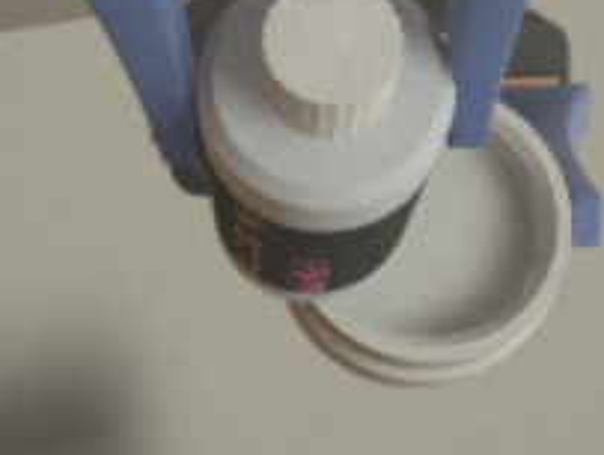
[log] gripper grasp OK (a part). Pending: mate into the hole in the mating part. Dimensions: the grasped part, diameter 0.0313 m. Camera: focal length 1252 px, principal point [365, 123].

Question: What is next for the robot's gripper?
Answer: Shift the part 19 mm right and 7 mm away from the camera. Then slide it straight in.
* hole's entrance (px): [429, 216]
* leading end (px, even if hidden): [309, 210]
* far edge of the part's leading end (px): [334, 136]
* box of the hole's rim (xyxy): [311, 105, 546, 334]
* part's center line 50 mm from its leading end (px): [323, 108]
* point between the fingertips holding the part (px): [324, 131]
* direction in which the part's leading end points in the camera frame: [-0.08, 0.32, 0.94]
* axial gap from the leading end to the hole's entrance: 5 mm
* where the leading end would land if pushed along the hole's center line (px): [308, 218]
